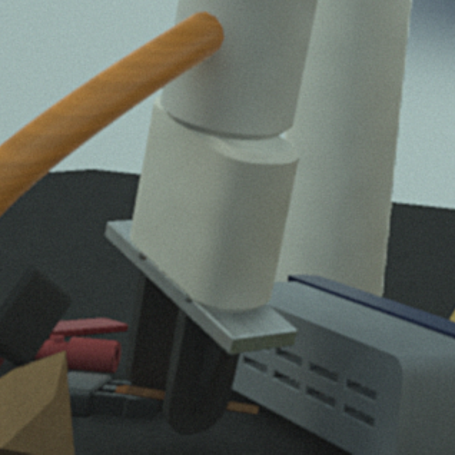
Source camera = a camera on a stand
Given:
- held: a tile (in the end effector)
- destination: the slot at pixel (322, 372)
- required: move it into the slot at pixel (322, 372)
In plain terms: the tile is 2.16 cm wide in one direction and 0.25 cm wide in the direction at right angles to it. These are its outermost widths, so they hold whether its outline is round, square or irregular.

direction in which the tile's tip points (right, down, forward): [0.90, 0.25, 0.37]
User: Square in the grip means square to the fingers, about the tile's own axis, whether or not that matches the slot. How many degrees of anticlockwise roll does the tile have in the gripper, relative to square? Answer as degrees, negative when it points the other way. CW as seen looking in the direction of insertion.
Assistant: +26
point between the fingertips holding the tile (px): (171, 409)
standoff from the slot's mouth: 24.3 mm
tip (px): (250, 409)
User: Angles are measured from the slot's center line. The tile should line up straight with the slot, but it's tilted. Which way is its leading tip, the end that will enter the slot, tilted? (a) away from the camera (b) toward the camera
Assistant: b
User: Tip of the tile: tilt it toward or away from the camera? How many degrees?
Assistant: Away, 11°
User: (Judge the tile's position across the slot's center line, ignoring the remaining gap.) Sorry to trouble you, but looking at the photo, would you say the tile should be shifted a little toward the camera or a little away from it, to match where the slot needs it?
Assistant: toward
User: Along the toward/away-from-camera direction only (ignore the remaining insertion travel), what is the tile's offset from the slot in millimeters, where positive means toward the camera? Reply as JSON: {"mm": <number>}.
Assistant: {"mm": -8.0}
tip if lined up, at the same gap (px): (260, 375)
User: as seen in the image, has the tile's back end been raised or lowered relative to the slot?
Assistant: it's been raised.
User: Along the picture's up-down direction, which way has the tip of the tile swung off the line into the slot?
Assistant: Downward
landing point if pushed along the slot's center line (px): (312, 406)
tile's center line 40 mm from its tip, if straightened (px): (140, 415)
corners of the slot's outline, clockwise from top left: (309, 362), (337, 375), (336, 383), (308, 370)
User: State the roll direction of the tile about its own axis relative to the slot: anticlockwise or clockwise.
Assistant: anticlockwise
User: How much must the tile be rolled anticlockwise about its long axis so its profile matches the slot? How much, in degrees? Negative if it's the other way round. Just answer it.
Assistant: -12
